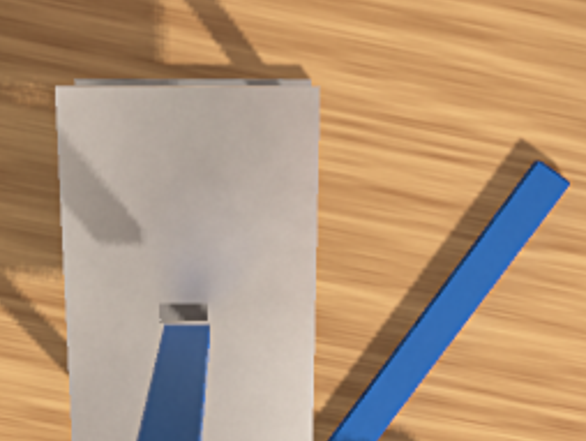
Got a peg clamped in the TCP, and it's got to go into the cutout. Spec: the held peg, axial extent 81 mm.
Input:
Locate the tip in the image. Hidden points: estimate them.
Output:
(187, 330)

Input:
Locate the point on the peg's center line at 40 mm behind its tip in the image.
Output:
(174, 414)

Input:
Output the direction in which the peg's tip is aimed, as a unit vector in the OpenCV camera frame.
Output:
[-0.01, -0.28, 0.96]

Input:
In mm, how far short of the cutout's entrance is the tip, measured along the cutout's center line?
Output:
8.7 mm

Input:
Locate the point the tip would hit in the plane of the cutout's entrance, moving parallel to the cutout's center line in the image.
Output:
(189, 317)

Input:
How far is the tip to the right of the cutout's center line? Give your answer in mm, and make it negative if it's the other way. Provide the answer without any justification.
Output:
1.2

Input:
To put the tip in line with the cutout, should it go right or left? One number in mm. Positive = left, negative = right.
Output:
1.2

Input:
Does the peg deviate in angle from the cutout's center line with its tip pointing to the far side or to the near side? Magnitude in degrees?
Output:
0°
